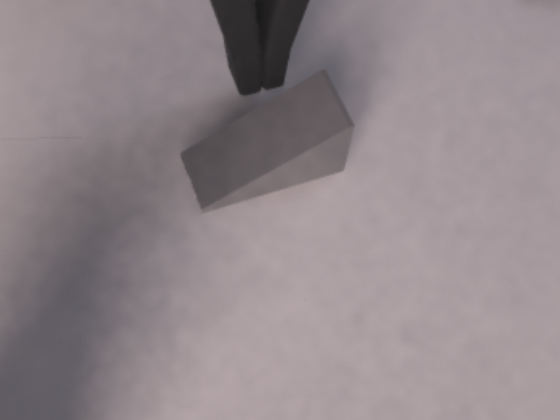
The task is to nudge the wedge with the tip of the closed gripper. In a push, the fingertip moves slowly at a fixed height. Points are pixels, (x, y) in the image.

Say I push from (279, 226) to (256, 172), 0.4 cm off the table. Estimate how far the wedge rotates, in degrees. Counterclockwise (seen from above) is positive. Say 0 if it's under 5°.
-20
